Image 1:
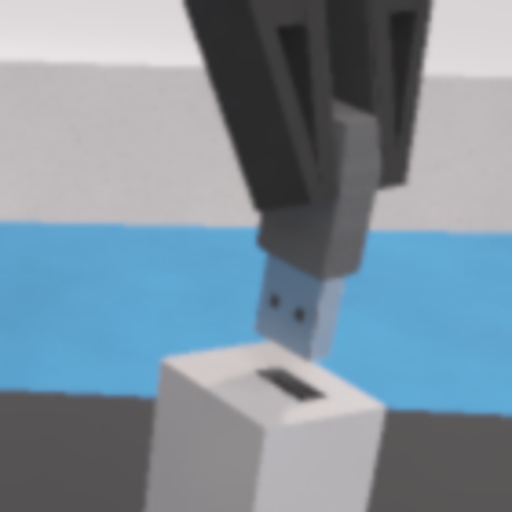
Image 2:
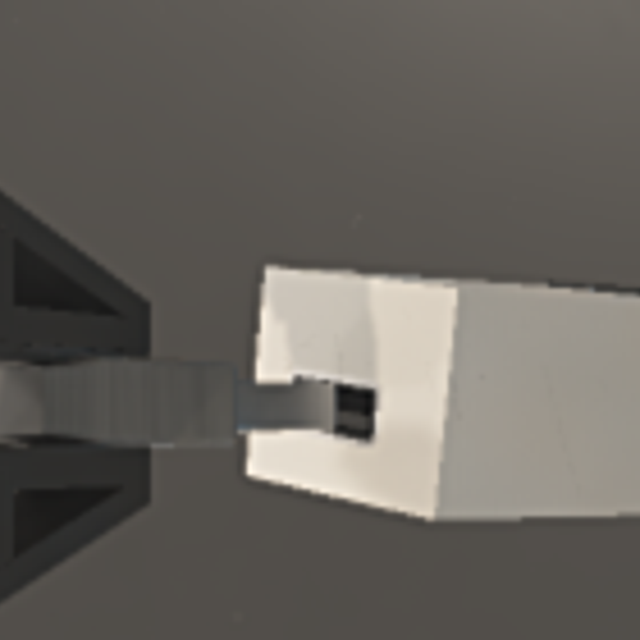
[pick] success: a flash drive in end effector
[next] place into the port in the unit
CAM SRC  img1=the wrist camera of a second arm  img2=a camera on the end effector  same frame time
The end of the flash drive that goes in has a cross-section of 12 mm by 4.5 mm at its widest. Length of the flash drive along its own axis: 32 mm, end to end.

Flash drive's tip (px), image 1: x=291, y=344
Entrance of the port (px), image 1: x=290, y=384
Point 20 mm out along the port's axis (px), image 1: x=312, y=242
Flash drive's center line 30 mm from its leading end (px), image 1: x=332, y=122
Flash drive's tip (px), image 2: x=297, y=408
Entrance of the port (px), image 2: x=332, y=408
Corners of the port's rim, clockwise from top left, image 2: x=293, y=374, x=378, y=389, x=373, y=443, x=288, y=425
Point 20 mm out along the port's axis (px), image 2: x=169, y=405
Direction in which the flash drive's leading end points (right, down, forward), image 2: [0.84, 0.01, 0.54]
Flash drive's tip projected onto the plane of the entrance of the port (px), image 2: x=340, y=409
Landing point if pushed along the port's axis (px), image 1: x=285, y=381
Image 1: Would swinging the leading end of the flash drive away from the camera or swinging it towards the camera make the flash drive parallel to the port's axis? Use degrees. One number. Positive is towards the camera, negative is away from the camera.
2
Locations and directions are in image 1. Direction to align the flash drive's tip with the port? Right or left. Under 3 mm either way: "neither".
neither
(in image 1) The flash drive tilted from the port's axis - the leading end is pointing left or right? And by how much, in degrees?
Left, 2°
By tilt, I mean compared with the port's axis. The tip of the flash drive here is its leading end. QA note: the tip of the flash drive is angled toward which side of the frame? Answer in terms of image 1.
Left
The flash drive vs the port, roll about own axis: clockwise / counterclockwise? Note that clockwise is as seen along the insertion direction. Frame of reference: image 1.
Counterclockwise
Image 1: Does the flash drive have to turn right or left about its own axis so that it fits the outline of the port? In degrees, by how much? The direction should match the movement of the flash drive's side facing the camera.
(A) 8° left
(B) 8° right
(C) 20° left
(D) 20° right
A
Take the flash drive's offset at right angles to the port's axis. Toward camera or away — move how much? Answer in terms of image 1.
0.9 mm toward the camera.
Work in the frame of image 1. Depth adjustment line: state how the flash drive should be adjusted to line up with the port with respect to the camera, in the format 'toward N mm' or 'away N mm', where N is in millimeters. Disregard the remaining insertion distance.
toward 0.9 mm
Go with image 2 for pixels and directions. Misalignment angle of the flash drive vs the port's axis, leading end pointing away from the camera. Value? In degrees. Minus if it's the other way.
-3
